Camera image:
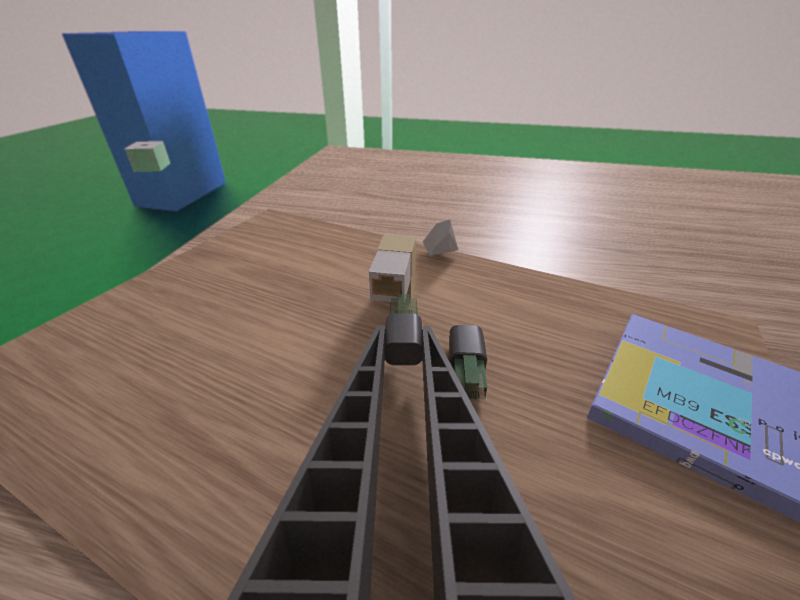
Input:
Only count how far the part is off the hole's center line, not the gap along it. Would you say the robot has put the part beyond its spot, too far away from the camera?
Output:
Yes
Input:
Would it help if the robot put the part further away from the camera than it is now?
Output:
No
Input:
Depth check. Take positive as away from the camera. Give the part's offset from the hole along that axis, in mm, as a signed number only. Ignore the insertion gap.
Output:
+3.7
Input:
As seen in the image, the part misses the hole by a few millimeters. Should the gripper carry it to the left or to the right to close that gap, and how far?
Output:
To the left, 9.5 mm
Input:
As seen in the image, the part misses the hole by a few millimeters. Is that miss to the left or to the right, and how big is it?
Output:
To the right, 9.5 mm
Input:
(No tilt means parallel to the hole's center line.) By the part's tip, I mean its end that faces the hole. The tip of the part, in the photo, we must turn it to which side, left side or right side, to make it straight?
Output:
right
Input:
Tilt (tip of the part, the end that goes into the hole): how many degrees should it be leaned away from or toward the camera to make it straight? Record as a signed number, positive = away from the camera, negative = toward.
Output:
-2.8°
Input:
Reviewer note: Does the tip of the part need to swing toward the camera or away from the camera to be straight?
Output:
The tip needs to swing 2.8° toward the camera.
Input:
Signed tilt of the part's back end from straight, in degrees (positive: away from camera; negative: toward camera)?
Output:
-2.8°
